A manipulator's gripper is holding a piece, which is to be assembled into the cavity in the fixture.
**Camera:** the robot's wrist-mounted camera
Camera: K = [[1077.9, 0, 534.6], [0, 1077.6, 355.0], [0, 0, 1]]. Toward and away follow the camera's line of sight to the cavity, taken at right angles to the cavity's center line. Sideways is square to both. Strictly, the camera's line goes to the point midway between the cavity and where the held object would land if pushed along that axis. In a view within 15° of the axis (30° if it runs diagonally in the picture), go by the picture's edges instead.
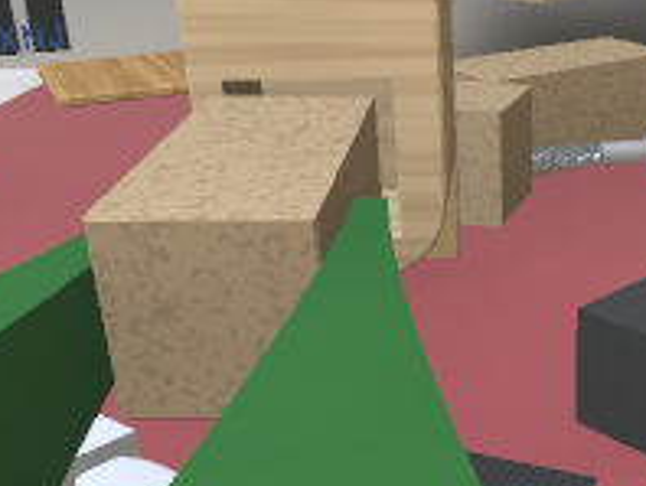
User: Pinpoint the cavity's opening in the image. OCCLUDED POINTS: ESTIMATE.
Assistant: (314, 161)
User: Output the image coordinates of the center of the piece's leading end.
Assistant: (300, 174)
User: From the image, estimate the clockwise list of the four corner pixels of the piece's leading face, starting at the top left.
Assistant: (209, 95), (375, 94), (385, 248), (231, 250)
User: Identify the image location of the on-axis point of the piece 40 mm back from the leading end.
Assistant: (236, 286)
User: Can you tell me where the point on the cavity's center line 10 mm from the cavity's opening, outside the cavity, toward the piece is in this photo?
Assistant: (303, 182)
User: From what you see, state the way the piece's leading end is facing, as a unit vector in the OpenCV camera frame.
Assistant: [-0.02, -0.45, 0.89]
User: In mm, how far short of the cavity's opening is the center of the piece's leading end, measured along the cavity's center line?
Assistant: 8.1 mm
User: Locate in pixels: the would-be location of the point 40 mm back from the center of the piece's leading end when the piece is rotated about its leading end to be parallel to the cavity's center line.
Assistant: (237, 287)
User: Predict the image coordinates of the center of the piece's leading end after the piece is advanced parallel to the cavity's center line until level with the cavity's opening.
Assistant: (310, 158)
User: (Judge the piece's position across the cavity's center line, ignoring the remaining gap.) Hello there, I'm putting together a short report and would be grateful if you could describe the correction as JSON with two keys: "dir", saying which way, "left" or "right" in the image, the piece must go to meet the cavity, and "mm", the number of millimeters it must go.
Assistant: {"dir": "right", "mm": 0.8}
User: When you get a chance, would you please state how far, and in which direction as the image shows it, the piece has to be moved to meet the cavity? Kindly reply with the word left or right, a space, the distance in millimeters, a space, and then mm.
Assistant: right 0.8 mm
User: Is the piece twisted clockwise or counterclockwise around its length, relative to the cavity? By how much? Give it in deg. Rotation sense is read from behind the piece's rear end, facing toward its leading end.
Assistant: 0 deg
